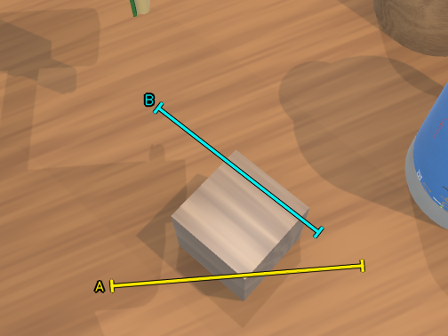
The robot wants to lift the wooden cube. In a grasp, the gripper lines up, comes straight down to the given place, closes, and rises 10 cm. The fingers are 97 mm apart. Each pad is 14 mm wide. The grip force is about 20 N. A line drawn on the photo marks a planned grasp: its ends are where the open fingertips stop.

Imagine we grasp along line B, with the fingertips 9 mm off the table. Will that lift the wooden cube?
No
